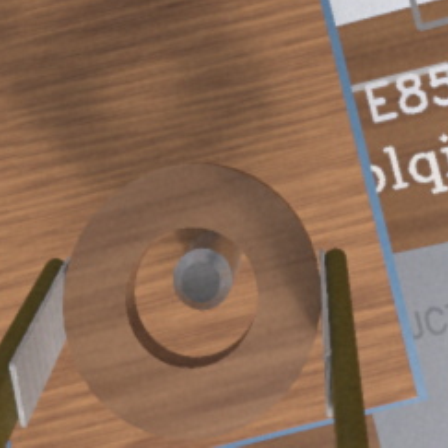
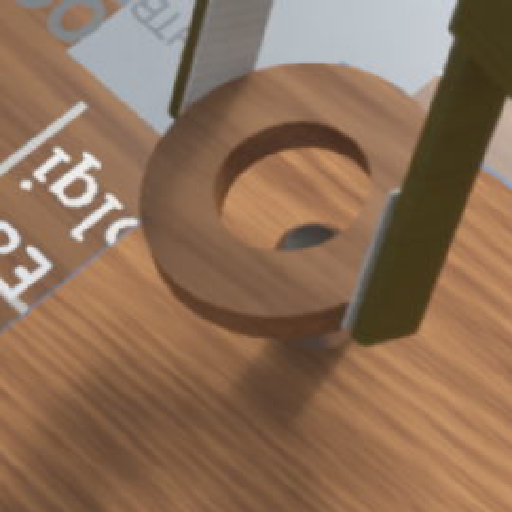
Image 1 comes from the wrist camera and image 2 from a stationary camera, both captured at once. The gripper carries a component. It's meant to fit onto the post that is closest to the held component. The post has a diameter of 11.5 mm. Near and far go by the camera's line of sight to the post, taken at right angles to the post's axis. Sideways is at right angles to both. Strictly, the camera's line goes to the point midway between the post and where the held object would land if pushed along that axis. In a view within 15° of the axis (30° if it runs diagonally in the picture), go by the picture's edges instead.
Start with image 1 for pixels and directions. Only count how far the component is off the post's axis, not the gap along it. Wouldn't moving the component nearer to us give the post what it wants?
No
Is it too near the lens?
Yes
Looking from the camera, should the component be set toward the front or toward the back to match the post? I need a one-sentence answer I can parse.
It should be set toward the back.
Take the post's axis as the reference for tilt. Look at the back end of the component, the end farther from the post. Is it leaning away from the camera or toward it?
Toward it
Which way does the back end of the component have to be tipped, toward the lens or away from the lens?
Away from the lens
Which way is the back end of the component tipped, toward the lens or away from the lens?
Toward the lens
